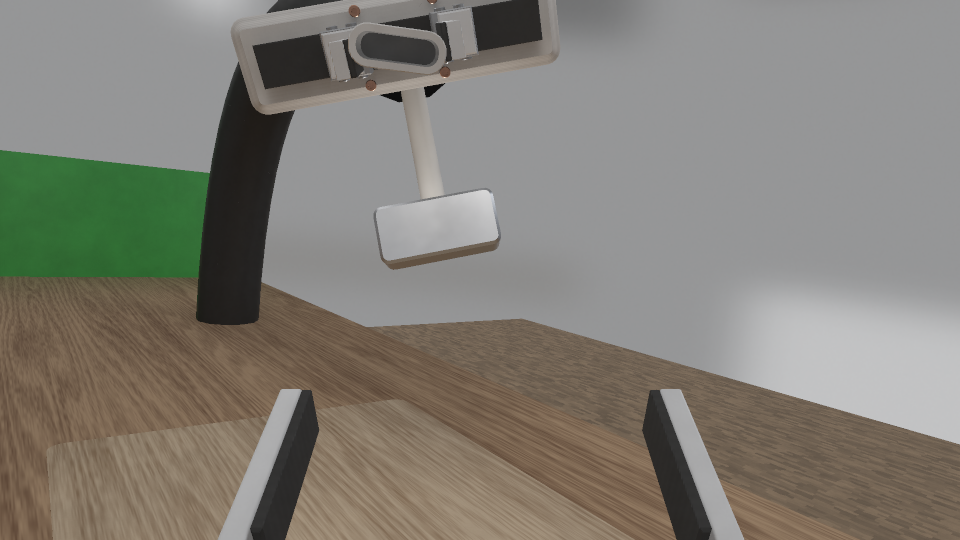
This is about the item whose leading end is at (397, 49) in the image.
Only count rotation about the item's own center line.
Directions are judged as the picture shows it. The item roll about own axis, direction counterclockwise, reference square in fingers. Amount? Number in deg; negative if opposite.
-17
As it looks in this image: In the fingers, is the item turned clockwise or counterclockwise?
clockwise
